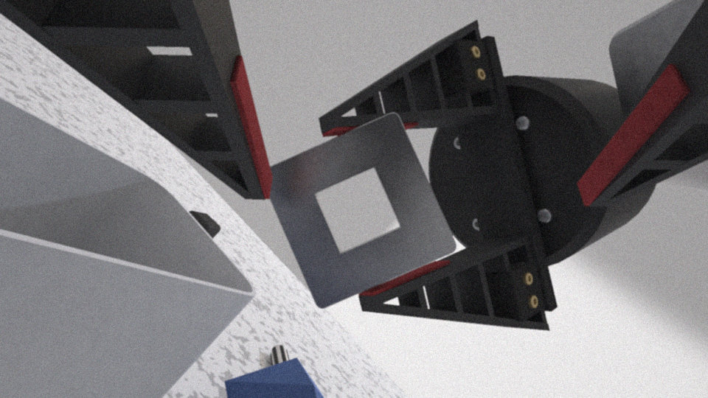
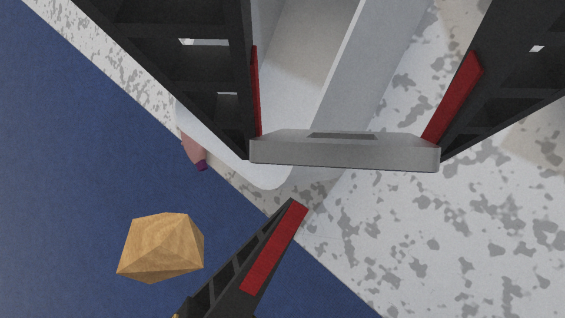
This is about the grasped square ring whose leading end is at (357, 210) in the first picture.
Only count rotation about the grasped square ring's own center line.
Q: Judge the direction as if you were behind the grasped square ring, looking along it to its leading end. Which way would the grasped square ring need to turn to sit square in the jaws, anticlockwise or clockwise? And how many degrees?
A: 11 degrees anticlockwise

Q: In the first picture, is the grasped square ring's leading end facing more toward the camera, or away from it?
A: Toward

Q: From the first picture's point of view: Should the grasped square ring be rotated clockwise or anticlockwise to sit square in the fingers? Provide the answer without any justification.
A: Clockwise

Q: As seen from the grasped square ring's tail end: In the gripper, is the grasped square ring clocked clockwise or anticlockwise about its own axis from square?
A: Clockwise
